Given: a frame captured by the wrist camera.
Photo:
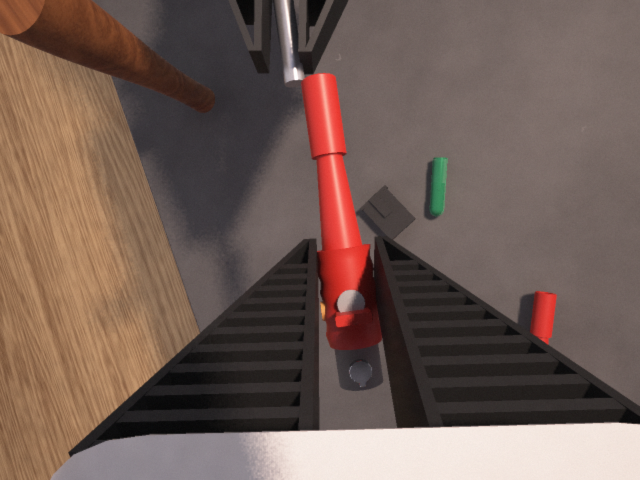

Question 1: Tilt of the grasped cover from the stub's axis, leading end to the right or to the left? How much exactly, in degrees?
0 degrees
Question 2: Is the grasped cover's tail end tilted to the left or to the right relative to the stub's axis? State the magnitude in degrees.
0 degrees
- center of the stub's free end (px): (294, 83)
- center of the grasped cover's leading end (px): (318, 79)
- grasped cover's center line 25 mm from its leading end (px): (329, 159)
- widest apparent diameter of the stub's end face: 20 px
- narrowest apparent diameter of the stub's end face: 7 px
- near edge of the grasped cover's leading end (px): (317, 73)
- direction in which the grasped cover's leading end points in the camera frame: [-0.14, -0.99, -0.01]
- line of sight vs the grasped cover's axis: 71 degrees
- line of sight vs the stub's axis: 70 degrees
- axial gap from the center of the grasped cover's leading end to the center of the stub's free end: 0.2 mm
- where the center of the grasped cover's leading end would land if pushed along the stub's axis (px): (318, 79)
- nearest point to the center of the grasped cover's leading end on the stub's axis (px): (295, 84)
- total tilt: 0 degrees
